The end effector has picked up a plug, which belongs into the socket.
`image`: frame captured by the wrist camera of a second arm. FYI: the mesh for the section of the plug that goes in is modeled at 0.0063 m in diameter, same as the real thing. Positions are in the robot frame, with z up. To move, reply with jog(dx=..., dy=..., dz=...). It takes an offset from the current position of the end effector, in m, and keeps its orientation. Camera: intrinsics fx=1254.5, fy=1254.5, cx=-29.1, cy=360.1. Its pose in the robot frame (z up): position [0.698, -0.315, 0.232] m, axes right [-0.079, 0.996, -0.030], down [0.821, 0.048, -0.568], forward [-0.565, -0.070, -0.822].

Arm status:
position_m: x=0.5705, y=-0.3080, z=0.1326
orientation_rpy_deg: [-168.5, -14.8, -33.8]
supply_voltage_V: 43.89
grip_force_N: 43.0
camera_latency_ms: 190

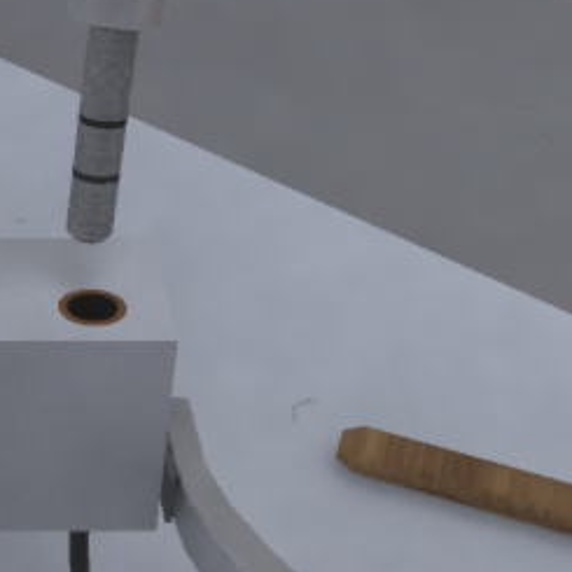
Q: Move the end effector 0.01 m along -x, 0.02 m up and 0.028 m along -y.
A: jog(dx=-0.0100, dy=-0.0280, dz=0.0200)

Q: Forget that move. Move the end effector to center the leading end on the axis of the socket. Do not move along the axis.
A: jog(dx=0.0055, dy=0.0010, dz=0.0021)
